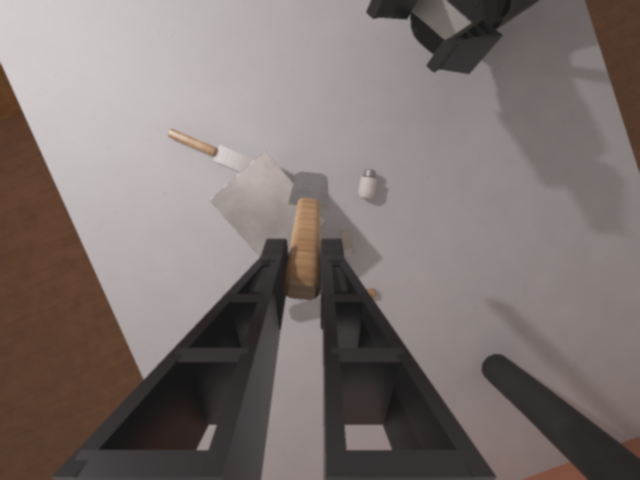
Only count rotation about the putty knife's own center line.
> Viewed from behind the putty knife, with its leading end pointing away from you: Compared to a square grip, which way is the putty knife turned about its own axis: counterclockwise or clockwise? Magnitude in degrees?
6 degrees clockwise
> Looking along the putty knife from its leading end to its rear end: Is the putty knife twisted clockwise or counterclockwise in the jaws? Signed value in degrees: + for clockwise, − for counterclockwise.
-6
